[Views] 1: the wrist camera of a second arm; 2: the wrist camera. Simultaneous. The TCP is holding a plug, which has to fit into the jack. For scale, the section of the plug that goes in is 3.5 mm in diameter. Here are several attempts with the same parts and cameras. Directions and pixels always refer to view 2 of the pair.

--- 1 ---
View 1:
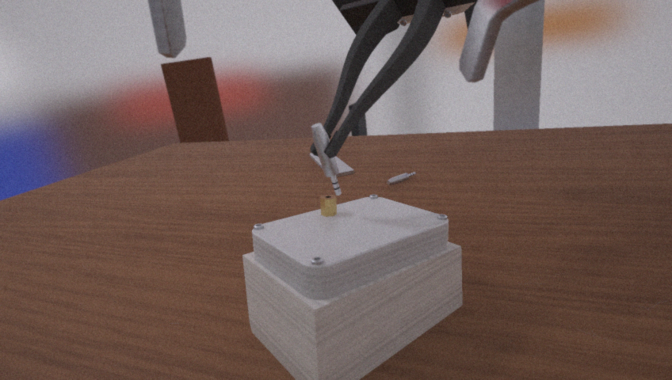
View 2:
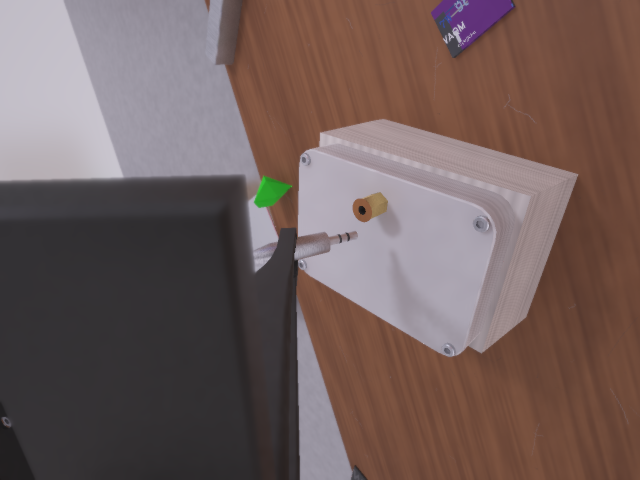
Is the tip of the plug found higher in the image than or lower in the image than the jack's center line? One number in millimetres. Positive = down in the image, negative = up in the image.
8
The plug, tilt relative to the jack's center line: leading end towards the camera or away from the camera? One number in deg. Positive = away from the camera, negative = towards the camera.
-15

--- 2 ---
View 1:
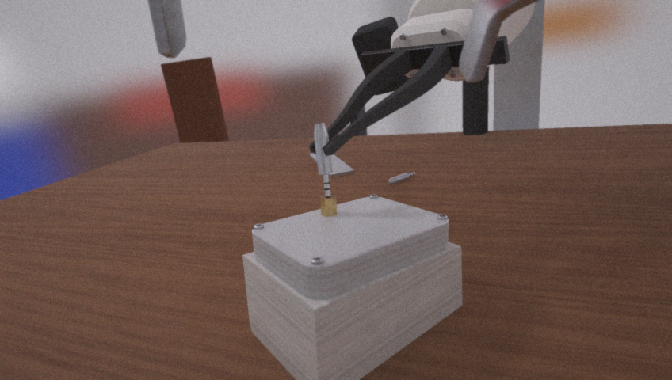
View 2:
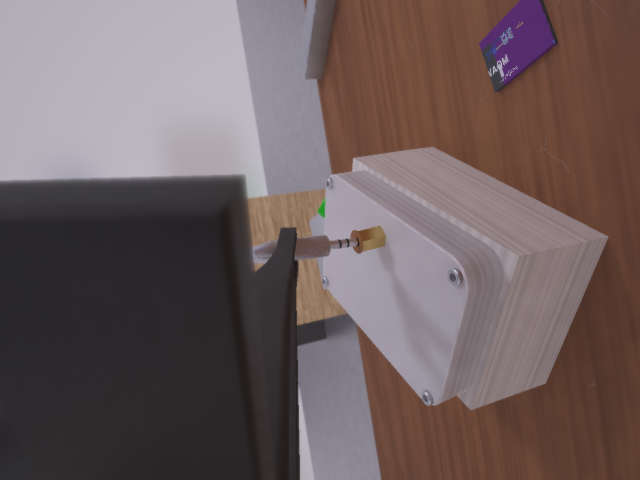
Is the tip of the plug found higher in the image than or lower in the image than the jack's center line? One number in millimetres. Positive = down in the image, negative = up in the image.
0
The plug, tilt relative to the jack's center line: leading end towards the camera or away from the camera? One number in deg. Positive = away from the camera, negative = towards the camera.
3

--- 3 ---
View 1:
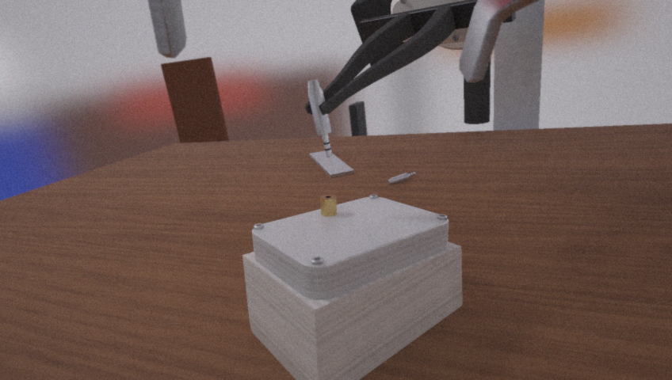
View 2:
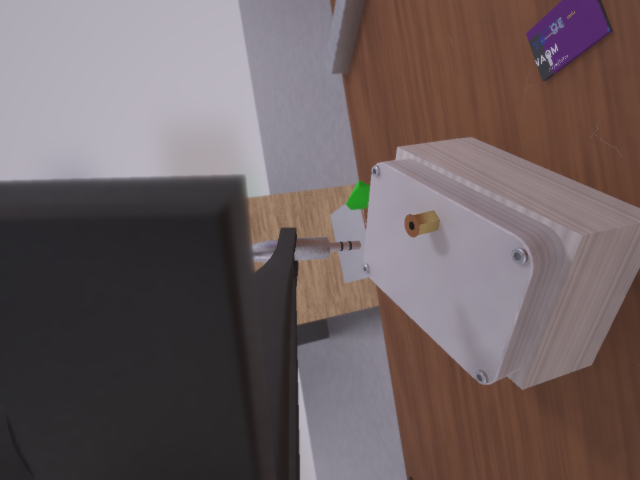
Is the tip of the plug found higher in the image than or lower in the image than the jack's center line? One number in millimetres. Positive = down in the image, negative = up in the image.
3
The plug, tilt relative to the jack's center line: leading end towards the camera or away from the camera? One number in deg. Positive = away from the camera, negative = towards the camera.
-5

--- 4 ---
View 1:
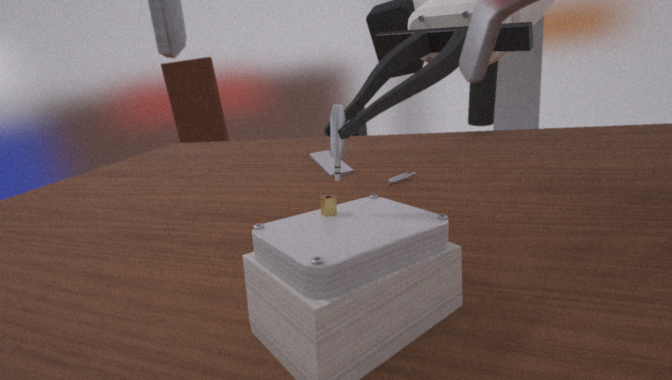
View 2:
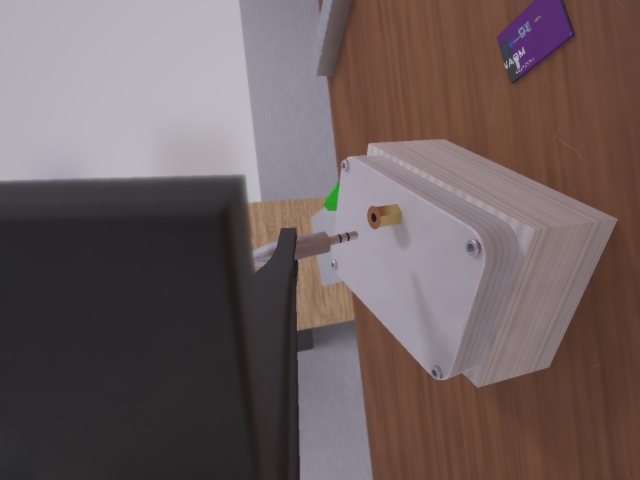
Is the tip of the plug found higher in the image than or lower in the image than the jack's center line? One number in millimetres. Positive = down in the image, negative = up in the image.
6
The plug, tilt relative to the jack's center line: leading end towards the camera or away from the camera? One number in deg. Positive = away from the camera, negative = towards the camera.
-1

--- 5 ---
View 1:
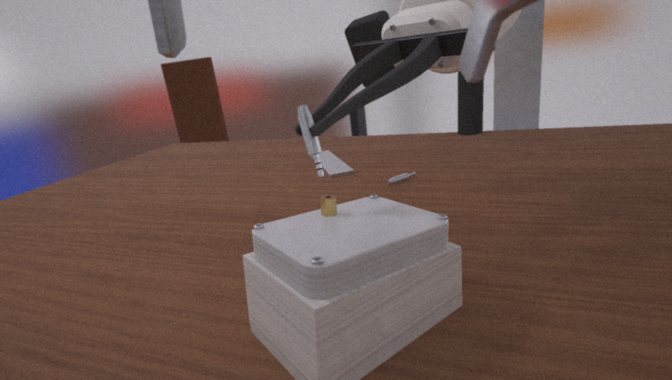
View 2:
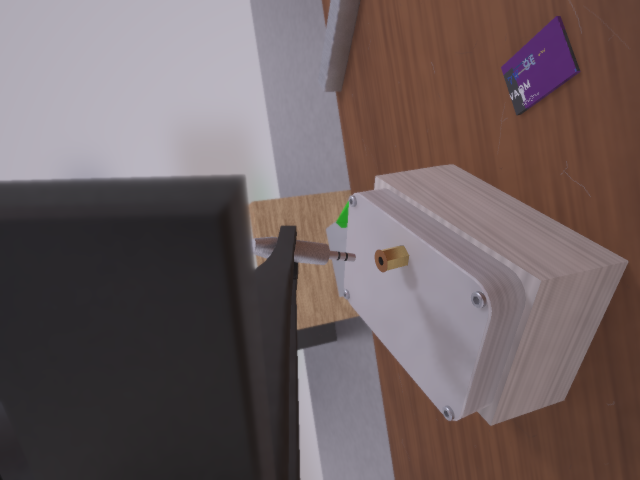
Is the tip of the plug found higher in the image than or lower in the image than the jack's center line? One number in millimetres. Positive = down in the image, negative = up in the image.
-4
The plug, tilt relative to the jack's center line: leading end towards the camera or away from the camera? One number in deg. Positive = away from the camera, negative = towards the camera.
9

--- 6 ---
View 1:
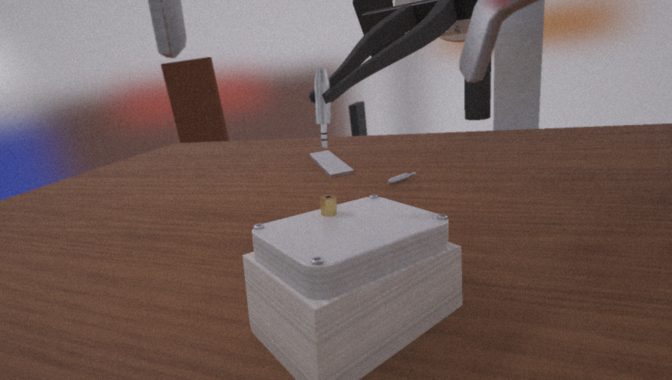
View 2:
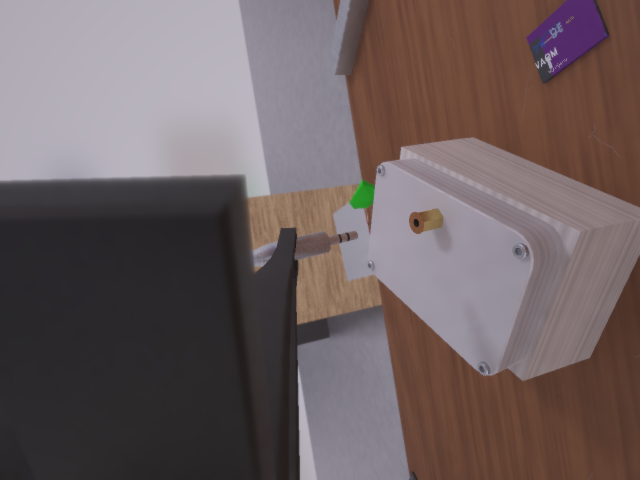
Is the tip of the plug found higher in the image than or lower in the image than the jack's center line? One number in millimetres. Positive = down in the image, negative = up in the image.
-1
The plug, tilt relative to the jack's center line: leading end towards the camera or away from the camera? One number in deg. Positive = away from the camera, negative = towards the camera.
0
